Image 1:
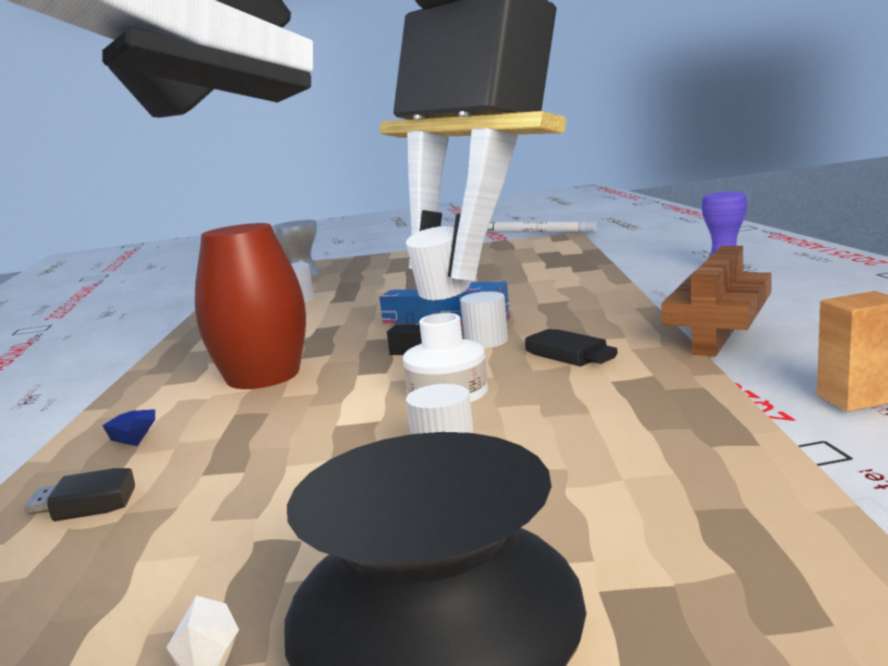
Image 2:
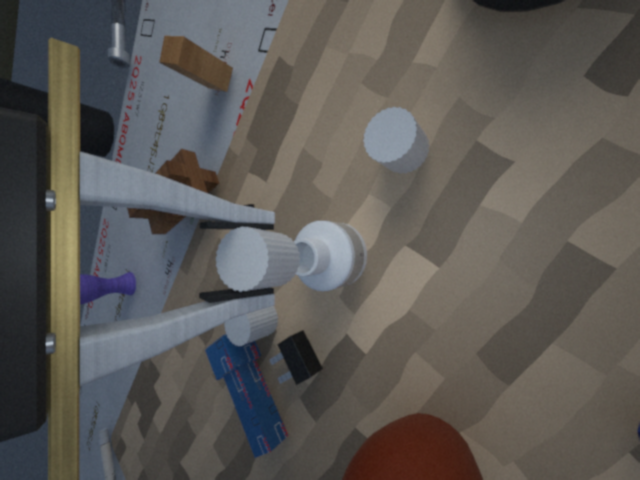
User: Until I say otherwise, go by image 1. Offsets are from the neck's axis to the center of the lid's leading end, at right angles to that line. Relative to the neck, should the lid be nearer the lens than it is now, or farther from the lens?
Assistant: Nearer
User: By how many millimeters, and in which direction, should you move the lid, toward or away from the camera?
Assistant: 3 mm toward the camera
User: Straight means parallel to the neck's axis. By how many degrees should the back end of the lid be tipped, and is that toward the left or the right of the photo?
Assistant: 6°, toward the right.
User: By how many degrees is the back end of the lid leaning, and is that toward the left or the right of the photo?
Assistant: 6°, toward the left.
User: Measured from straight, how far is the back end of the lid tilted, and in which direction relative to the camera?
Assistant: 9°, toward the camera
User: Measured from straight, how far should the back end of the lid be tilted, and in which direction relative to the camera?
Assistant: 9°, away from the camera
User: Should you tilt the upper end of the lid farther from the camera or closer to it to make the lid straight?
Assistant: farther
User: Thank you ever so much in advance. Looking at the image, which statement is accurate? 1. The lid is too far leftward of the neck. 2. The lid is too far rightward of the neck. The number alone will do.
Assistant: 2
